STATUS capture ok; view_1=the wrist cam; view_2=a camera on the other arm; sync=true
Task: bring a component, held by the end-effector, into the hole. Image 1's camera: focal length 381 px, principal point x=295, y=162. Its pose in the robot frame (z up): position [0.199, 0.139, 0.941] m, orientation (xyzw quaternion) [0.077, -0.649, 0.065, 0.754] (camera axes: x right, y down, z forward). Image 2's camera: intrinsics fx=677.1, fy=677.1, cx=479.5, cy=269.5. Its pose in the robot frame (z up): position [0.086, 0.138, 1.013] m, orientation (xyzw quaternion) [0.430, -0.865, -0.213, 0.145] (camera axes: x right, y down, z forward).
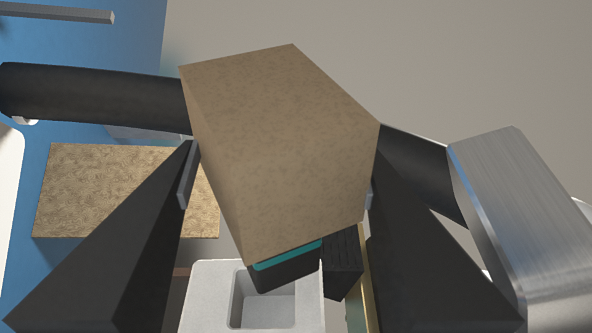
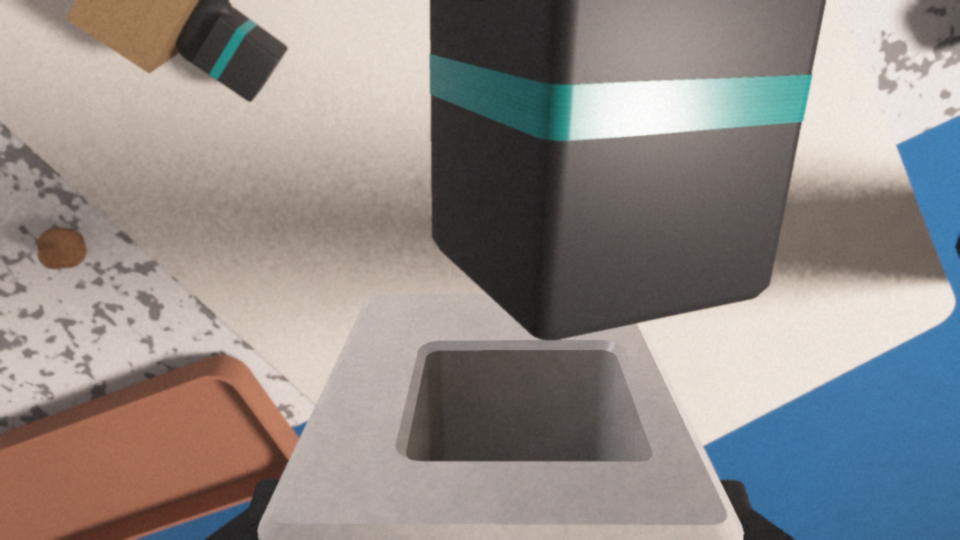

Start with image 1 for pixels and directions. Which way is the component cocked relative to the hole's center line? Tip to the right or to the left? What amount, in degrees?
left, 3°
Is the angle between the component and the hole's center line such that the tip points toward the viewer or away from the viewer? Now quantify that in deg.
toward, 1°
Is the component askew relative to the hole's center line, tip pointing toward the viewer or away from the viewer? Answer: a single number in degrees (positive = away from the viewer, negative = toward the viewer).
-1
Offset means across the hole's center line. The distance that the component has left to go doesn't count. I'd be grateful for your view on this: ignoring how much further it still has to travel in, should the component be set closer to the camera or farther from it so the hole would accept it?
closer
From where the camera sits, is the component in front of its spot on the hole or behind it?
behind
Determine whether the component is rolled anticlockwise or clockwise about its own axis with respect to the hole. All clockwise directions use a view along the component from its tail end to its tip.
anticlockwise
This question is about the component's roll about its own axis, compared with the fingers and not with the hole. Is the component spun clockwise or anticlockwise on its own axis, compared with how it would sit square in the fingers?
anticlockwise
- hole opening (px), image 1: x=263, y=295
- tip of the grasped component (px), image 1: x=277, y=258
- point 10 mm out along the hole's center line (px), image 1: x=260, y=282
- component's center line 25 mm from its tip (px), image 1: x=274, y=214
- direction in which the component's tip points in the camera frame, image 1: [0.00, 0.75, 0.66]
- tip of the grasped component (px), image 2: x=586, y=269
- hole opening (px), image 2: x=524, y=390
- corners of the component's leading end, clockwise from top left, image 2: x=434, y=245, x=617, y=220, x=765, y=296, x=540, y=343
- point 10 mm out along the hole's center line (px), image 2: x=525, y=311
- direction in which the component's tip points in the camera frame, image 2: [-0.02, 0.92, 0.38]
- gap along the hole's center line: 17.4 mm
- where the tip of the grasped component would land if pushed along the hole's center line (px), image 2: x=580, y=422
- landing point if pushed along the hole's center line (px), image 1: x=280, y=281
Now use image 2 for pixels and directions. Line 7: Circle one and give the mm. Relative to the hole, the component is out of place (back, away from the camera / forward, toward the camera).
Forward, toward the camera, 6.2 mm
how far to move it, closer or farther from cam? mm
farther, 6.2 mm
